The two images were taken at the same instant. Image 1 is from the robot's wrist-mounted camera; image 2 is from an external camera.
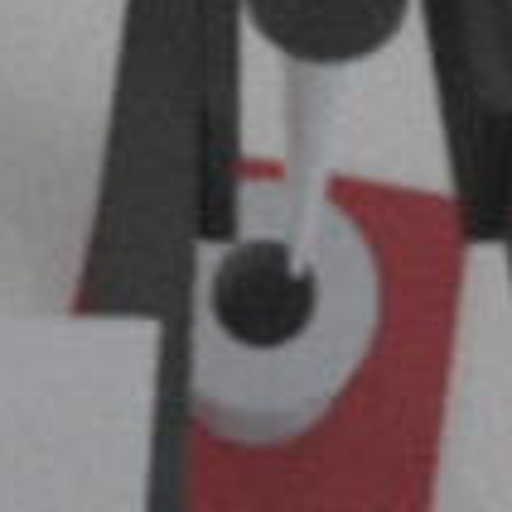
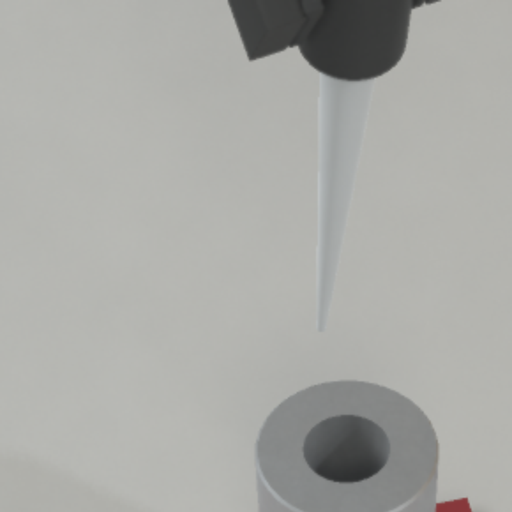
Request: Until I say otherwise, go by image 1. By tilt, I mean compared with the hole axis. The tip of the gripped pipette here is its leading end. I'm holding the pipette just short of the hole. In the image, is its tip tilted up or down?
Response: Down
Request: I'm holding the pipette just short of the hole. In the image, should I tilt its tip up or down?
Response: Up
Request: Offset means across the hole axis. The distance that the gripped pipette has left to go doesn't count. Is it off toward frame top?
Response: No
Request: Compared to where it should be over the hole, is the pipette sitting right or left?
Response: right
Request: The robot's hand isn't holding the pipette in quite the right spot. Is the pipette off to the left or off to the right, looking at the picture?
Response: It's off to the right.
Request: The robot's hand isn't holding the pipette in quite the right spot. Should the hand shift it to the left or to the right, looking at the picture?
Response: It should shift it to the left.
